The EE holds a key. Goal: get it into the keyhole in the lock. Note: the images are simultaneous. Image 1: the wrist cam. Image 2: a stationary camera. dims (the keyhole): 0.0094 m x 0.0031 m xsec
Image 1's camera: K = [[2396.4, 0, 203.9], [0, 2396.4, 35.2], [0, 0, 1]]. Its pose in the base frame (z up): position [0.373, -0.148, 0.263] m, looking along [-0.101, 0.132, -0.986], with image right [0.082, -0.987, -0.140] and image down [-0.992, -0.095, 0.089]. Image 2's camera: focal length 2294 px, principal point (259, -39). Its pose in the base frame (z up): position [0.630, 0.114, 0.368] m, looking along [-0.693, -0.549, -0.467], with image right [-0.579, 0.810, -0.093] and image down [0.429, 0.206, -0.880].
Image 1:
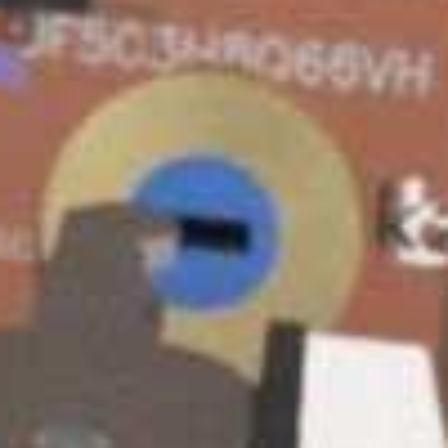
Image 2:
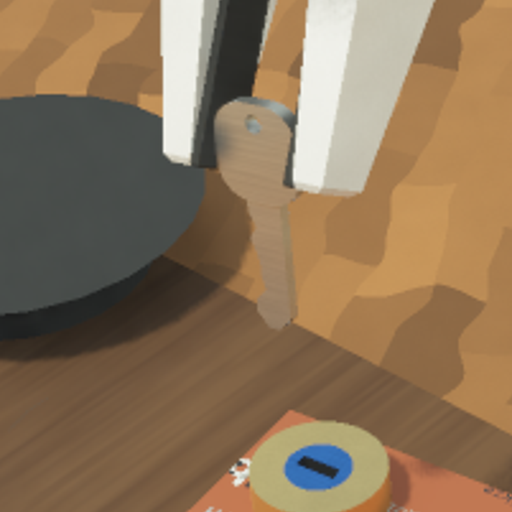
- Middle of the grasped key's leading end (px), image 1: (125, 218)
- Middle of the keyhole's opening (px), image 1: (200, 233)
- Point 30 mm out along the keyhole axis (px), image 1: (147, 296)
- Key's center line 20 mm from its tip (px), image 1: (103, 315)
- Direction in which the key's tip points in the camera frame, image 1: [0.04, -0.25, 0.97]
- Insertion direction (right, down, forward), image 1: [0.14, -0.09, 0.99]
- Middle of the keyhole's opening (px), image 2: (318, 467)
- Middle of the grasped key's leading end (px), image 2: (278, 326)
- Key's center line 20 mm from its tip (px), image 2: (269, 234)
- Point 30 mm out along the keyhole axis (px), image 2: (306, 353)
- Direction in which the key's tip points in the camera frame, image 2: [0.09, 0.95, 0.29]
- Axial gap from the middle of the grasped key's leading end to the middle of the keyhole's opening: 42.7 mm
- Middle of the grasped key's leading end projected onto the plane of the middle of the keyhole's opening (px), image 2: (296, 491)
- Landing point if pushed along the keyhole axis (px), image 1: (205, 142)

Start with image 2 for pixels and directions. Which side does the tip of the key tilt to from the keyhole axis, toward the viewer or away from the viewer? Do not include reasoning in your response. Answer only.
Toward

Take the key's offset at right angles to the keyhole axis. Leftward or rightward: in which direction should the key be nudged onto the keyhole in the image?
Rightward

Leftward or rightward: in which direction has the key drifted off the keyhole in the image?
Leftward

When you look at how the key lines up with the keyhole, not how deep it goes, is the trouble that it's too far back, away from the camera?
No

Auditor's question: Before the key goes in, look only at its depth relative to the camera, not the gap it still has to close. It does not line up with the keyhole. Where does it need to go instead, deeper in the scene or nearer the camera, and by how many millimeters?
Deeper in the scene, 6.8 mm
